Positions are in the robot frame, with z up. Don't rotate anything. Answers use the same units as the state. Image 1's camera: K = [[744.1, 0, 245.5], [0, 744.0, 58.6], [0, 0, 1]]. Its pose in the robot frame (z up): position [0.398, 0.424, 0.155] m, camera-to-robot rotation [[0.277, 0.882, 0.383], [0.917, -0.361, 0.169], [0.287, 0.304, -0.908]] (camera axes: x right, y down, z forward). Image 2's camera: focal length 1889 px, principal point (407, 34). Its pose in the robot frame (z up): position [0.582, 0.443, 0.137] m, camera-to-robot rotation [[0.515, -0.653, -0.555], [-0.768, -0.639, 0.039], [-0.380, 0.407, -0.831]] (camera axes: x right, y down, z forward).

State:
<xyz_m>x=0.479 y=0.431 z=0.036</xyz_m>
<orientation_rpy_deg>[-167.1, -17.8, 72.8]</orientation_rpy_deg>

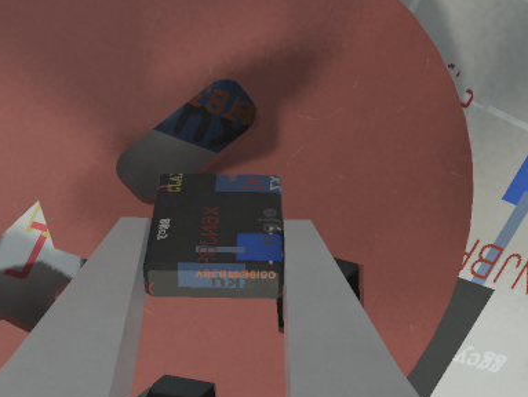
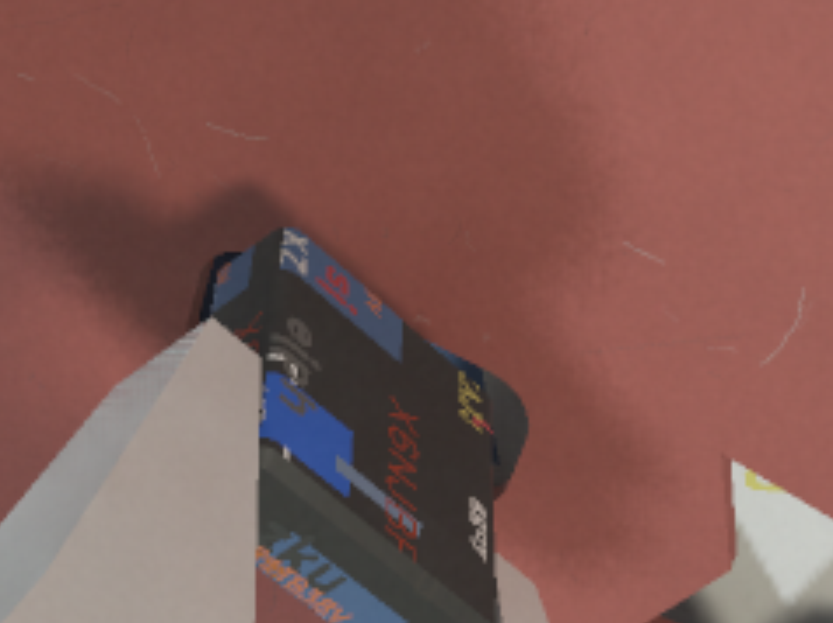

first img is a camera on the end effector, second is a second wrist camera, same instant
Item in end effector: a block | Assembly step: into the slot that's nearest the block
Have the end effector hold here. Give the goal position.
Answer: x=0.479 y=0.431 z=0.036

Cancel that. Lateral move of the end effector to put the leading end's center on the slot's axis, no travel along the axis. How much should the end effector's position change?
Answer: x=-0.009 y=-0.003 z=0.000
